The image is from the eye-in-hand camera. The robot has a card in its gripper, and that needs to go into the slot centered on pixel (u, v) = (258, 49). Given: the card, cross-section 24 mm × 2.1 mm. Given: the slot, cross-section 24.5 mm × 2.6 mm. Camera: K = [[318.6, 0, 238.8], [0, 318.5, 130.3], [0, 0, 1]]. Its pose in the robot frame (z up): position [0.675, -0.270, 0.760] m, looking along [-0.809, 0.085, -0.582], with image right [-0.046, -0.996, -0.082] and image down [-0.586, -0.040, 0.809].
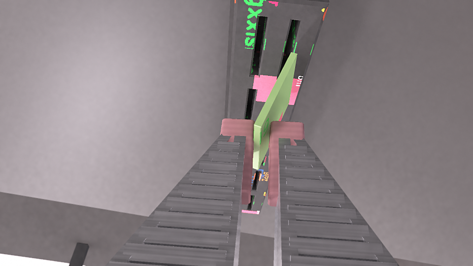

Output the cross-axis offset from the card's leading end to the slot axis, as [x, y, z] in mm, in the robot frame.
[11.0, 11.3, 0.0]

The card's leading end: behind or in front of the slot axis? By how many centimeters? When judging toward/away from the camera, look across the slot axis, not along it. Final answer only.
1.13 cm behind

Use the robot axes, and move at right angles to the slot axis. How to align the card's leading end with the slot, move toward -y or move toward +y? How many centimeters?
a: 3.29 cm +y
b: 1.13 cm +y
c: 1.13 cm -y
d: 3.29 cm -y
b

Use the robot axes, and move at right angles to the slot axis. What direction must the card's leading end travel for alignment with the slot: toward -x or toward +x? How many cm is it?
1.10 cm +x

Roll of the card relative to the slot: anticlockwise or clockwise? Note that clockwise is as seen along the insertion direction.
anticlockwise

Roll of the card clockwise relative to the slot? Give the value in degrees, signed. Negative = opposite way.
-5

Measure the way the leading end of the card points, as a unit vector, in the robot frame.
[-0.01, -0.33, -0.95]

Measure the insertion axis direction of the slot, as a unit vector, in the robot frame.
[0.00, 0.00, -1.00]

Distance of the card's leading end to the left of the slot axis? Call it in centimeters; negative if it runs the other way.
-1.10

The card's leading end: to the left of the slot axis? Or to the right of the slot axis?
right

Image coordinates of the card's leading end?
(290, 79)

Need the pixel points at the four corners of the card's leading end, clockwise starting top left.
(291, 51), (297, 53), (289, 102), (284, 100)

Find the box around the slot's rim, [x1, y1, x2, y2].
[250, 17, 267, 76]

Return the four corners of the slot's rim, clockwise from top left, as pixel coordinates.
(259, 17), (267, 18), (258, 76), (250, 75)

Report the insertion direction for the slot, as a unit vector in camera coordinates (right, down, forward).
[0.08, -0.81, 0.58]

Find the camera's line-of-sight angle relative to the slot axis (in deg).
40

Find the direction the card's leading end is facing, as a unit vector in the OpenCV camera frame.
[0.40, -0.75, 0.53]

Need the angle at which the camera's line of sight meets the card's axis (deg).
46

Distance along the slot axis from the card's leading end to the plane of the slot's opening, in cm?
0.23 cm

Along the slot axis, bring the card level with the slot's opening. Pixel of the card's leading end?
(290, 74)

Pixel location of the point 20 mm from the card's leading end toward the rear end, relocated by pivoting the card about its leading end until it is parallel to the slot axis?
(290, 124)

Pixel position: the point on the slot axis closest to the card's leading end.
(258, 54)
